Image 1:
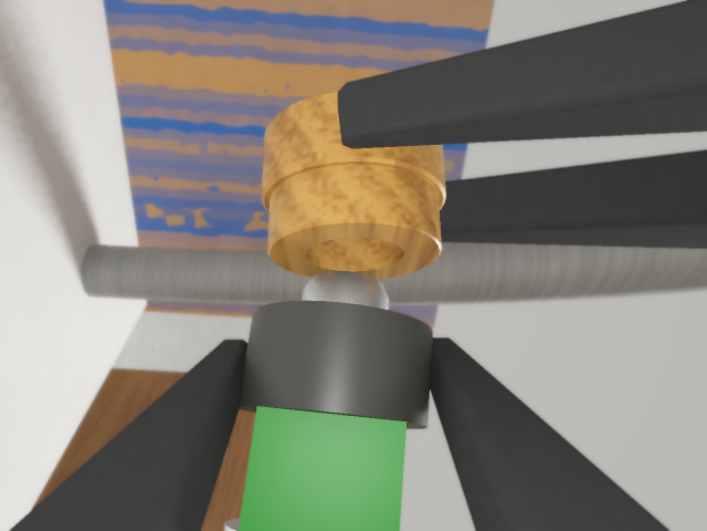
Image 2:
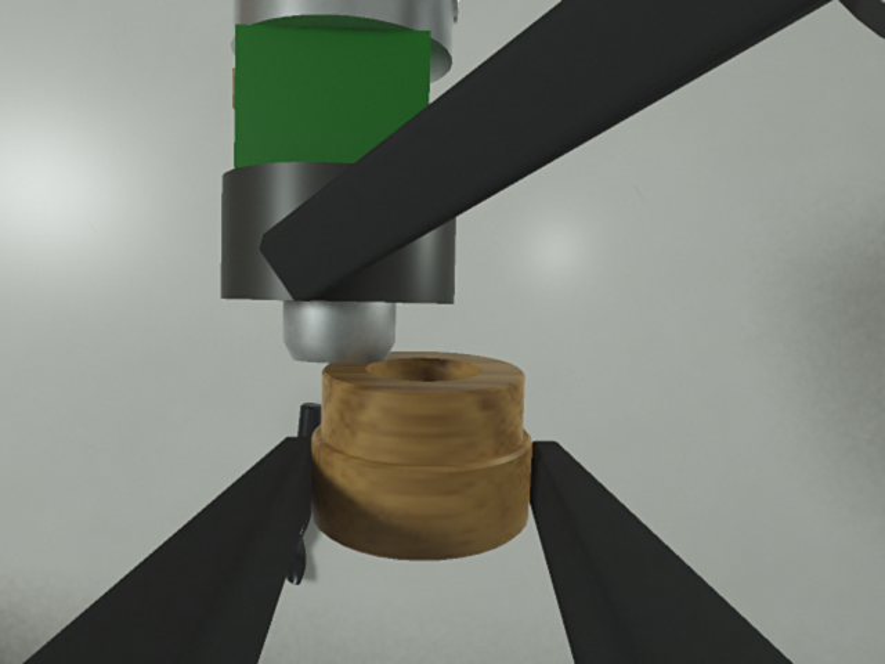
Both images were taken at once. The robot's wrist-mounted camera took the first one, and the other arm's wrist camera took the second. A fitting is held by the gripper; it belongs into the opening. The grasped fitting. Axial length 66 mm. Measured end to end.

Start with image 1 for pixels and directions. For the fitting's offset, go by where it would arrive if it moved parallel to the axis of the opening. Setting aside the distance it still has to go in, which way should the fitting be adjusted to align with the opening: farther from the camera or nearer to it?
Nearer

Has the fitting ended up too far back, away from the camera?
Yes

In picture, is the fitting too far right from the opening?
No

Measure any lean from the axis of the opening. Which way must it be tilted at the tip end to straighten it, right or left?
left
